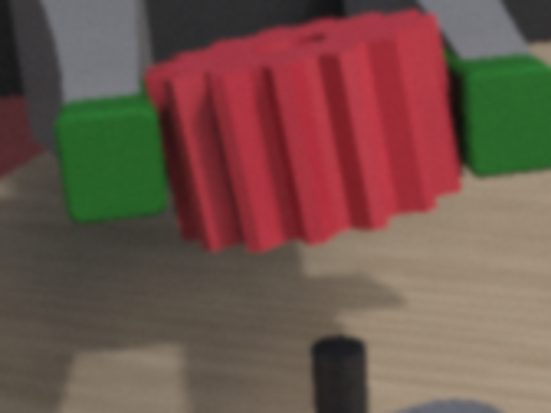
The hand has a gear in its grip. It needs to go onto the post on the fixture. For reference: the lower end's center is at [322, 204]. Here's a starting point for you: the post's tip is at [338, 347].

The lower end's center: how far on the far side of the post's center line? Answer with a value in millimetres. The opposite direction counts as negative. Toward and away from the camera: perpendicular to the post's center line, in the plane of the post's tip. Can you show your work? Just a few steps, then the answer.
Lower end at [322, 204], post at [338, 347]
Gap along the axis ≈ 16.7 mm
Pushed straight on, it lands at [330, 350]
Its miss has a component of 2.6 px closer to the camera
Scale that way ≈ 4.1 px/mm
Offset = 2.6 / 4.1 = 0.6 mm
Answer: -0.6
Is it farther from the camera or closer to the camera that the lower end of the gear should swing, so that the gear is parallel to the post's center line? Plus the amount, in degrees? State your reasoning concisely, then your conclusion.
Lower end at [322, 204]
10 mm back along its center line: [303, 109]
If it were straight, that would be at [317, 110]
The difference has a component of 2.9 px farther from the camera
At about 2.81 px/mm, that's 2.9 / 2.81 = 1.0 mm
Its upper end leans asin(1.0 / 10) = 6° that way, so its lower end points closer to the camera
Answer: farther, 6°
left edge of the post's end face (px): [310, 348]
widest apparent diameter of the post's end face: 56 px
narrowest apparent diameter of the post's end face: 25 px
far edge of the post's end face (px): [337, 335]
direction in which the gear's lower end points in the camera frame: [0.18, 0.94, 0.30]
